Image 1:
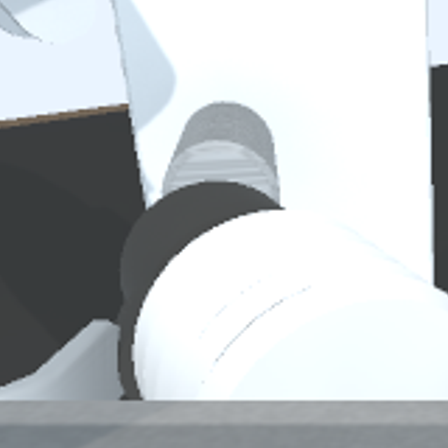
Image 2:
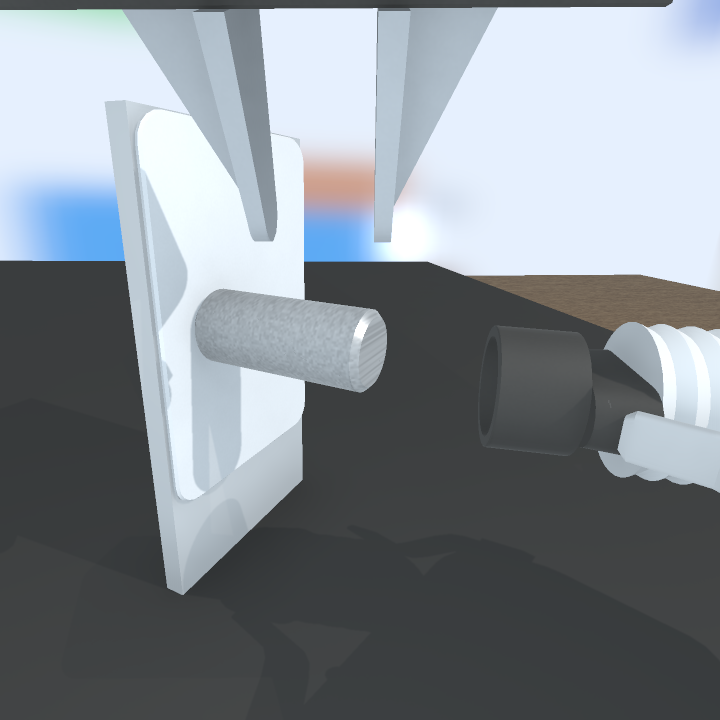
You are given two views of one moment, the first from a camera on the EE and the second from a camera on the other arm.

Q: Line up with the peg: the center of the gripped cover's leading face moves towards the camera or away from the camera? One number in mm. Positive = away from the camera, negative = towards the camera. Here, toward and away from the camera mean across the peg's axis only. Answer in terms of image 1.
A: -3.7
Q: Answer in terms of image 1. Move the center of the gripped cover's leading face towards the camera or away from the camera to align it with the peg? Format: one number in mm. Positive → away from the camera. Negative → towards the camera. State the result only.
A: -3.7
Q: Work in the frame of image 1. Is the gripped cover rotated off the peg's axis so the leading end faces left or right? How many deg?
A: left, 17°
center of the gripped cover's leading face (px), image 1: (216, 268)
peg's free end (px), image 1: (221, 199)
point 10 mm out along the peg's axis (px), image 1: (220, 212)
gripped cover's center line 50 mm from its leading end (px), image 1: (314, 383)
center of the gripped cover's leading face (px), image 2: (487, 385)
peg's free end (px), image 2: (373, 352)
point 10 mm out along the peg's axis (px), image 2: (405, 357)
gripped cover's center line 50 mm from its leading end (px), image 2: (683, 404)
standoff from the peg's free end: 34.3 mm
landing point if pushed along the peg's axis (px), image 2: (372, 364)
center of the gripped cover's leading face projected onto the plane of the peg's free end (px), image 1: (222, 215)
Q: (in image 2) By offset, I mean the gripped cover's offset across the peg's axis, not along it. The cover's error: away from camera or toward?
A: Away from the camera.
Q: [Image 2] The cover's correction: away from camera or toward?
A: Toward the camera.
